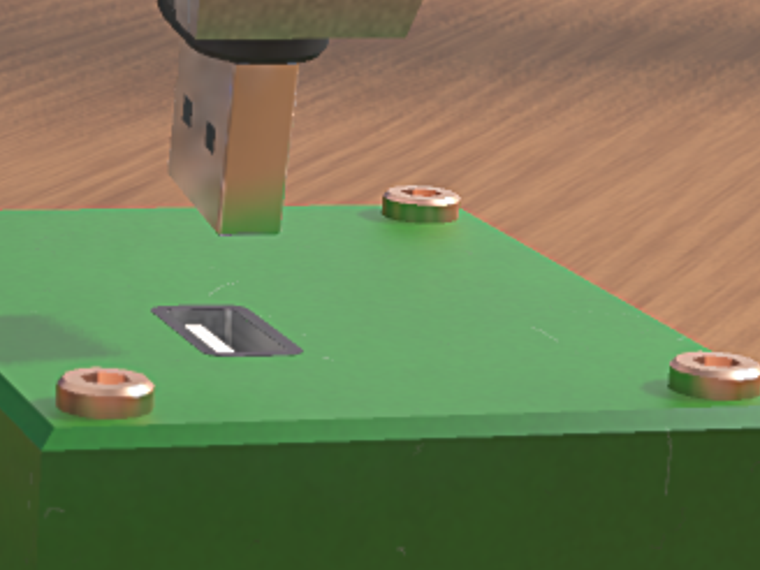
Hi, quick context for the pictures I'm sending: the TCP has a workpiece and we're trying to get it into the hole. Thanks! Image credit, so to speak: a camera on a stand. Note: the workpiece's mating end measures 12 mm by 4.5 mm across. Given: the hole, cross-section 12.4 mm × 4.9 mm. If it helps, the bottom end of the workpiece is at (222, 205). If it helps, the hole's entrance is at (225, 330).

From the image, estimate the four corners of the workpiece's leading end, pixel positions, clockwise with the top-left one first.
(165, 175), (228, 174), (281, 236), (216, 237)

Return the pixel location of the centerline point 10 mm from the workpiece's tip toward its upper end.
(237, 61)

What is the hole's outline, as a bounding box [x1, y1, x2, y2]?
[164, 308, 288, 353]

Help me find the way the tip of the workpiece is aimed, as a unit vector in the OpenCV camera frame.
[-0.07, 0.88, 0.46]

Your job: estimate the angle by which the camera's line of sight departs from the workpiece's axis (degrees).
71

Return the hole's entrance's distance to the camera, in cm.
24.8 cm

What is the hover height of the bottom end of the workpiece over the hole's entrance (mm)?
8.5

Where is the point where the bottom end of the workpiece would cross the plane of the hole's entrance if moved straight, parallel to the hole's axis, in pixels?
(215, 328)

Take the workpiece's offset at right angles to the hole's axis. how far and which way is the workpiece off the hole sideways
0.7 mm left

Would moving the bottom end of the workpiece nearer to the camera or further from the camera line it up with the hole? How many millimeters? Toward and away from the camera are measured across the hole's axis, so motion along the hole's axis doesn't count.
0.5 mm nearer

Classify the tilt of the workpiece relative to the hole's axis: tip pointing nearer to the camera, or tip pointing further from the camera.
Further

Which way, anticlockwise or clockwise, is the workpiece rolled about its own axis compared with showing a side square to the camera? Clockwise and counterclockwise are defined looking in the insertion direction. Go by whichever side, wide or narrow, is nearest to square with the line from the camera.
Anticlockwise

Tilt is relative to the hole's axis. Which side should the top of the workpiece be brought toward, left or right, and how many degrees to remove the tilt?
Left, 2°

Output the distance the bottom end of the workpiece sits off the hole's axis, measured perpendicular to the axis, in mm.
0.9
